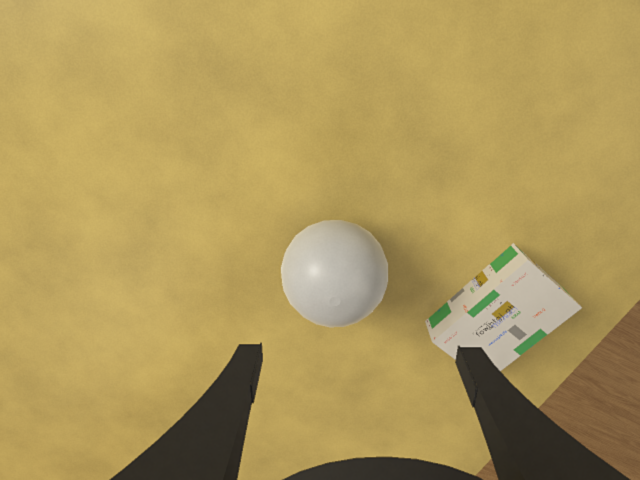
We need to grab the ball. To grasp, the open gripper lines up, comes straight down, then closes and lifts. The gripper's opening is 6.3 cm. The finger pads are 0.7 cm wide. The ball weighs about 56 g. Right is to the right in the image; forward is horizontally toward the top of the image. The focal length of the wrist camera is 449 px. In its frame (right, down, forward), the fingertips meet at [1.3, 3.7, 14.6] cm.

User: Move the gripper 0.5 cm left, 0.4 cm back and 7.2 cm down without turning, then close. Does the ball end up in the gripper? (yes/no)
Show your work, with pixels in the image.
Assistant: Open fingertips: [274, 262] and [406, 264]
Their height above the table: 4.7 cm
Way in: clear.
The fingers overlap it by 0.7 cm from their tips.
They meet a corner or a slope.
That's too steep for friction to hold.
Answer: no
